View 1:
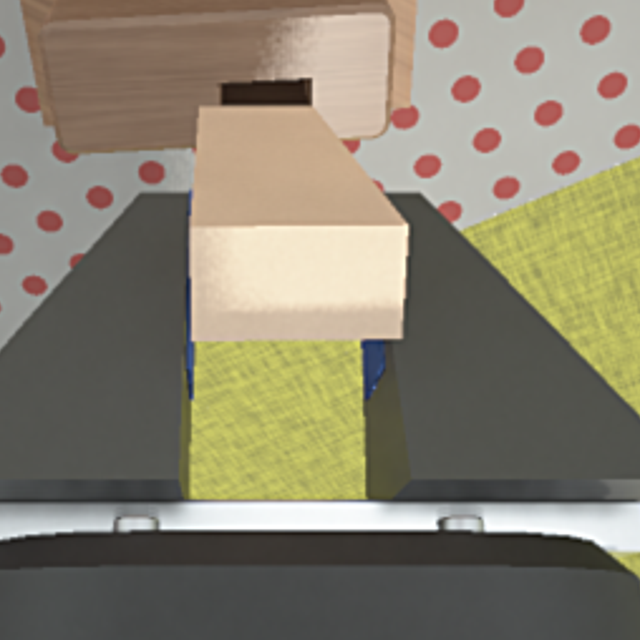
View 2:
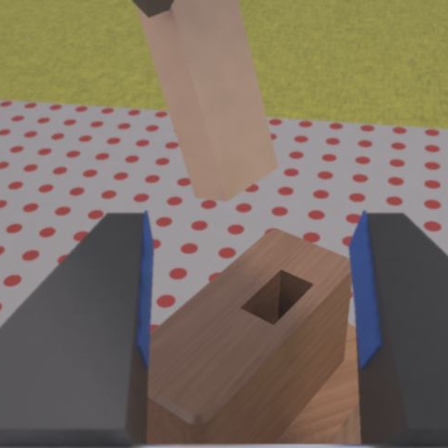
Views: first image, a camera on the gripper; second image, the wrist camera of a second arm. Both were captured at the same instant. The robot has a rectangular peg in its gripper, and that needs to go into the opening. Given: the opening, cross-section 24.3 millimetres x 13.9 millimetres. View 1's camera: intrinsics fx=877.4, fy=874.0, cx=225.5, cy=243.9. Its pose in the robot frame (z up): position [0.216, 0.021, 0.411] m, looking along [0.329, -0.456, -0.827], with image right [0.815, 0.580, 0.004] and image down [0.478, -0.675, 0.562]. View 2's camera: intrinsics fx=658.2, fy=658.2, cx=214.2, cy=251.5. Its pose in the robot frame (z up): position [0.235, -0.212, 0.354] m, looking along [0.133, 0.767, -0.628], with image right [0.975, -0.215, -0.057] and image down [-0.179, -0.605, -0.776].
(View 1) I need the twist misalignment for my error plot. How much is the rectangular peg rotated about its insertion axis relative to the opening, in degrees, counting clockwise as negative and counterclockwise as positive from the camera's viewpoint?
-3°
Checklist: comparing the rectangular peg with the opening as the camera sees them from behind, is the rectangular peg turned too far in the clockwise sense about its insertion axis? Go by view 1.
Yes
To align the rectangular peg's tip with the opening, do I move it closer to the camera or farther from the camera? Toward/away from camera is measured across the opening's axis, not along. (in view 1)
Farther
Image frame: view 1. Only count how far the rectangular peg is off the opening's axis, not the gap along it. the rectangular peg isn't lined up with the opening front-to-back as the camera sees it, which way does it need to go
back, away from the camera
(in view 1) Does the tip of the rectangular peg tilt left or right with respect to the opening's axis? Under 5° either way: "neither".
neither
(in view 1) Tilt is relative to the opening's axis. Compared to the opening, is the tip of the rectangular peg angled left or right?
Left.
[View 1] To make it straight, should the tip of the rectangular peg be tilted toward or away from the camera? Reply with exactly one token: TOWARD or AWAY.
TOWARD
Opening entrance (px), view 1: [266, 104]
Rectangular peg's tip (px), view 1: [256, 138]
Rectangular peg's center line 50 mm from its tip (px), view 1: [272, 194]
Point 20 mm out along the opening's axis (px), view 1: [269, 140]
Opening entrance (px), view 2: [277, 295]
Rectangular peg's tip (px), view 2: [237, 182]
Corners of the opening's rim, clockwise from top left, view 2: [239, 307], [280, 269], [314, 284], [273, 325]
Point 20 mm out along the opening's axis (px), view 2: [277, 250]
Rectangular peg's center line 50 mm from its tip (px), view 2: [192, 16]
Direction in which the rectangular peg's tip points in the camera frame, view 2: [0.26, 0.86, 0.43]
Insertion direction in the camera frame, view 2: [0.06, 0.78, 0.63]
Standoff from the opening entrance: 43.3 mm
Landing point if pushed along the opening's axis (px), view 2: [241, 287]
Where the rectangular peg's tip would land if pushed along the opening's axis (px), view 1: [250, 60]
